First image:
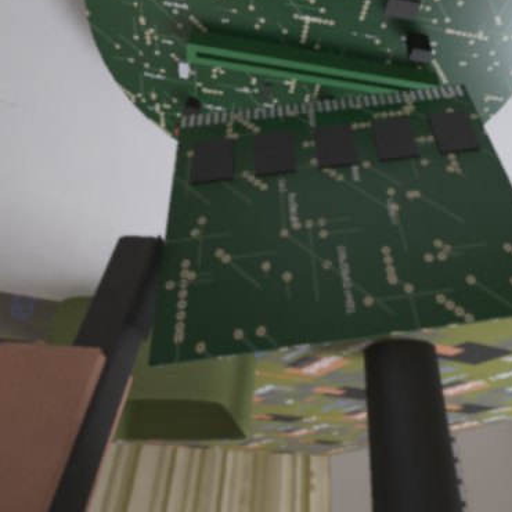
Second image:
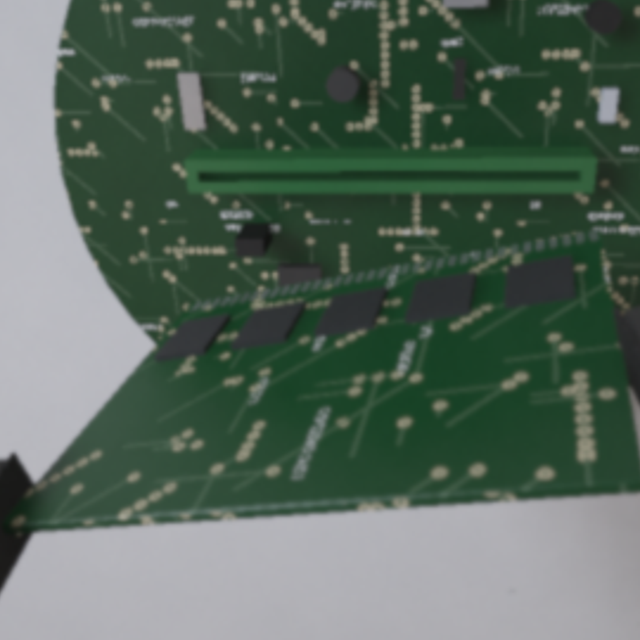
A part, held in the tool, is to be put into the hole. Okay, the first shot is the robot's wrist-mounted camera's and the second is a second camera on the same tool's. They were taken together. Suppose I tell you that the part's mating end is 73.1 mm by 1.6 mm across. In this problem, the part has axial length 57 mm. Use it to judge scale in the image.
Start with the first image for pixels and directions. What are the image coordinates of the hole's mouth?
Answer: (317, 74)

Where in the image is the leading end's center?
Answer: (324, 101)

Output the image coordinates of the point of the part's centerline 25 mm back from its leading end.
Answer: (338, 182)

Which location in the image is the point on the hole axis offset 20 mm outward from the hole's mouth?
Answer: (317, 122)

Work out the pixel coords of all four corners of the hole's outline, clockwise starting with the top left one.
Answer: (199, 52), (428, 90), (425, 95), (199, 57)

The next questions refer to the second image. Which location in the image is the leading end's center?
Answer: (377, 273)

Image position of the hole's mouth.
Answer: (383, 176)

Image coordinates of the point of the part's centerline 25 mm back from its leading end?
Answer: (344, 350)

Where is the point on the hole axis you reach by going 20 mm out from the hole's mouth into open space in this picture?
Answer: (375, 215)

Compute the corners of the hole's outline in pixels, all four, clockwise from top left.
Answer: (202, 171), (576, 170), (575, 181), (203, 182)

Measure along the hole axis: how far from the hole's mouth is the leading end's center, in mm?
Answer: 21.9 mm

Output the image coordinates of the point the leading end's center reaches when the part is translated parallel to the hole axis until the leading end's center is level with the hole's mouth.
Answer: (386, 224)

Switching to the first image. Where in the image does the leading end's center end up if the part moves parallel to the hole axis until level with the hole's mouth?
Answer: (324, 49)

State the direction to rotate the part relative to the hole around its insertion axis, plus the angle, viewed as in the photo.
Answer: clockwise, 15°

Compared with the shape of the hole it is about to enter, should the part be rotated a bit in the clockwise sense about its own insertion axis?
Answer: Yes

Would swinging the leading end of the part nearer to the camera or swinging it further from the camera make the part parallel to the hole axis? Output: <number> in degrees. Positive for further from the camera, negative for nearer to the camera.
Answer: +1

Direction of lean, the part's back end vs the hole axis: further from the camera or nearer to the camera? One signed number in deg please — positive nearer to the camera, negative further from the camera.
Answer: -1

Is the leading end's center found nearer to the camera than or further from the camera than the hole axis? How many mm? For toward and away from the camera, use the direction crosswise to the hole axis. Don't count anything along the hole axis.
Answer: Nearer, 9.7 mm

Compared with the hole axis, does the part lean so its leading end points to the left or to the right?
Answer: Left

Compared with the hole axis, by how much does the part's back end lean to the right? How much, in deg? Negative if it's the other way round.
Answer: +7
